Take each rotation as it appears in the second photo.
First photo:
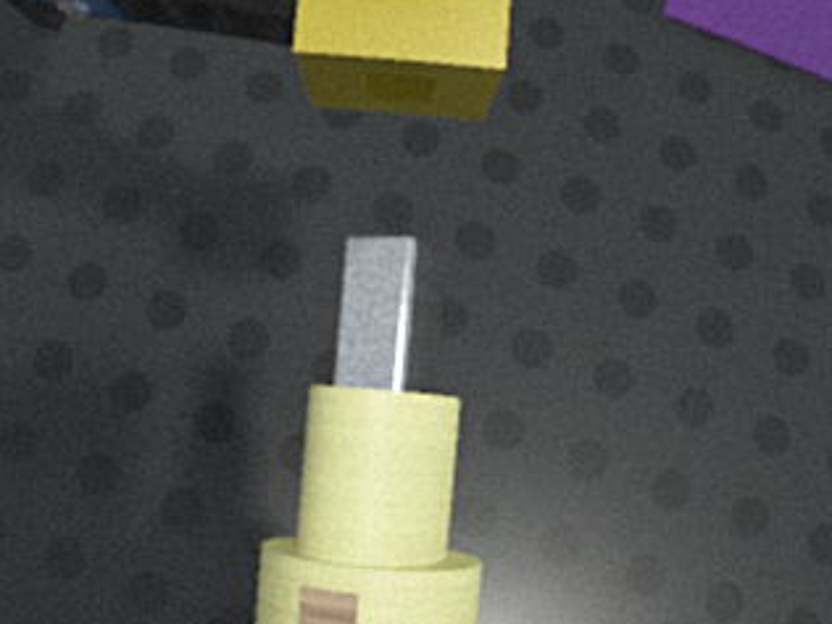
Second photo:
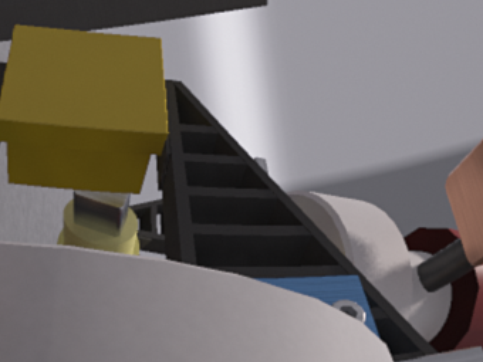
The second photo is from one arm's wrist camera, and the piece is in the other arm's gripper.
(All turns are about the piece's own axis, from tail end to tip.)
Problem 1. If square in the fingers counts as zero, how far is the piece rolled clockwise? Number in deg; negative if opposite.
18.4
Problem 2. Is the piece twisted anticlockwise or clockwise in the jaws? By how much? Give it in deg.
clockwise, 18.4 deg
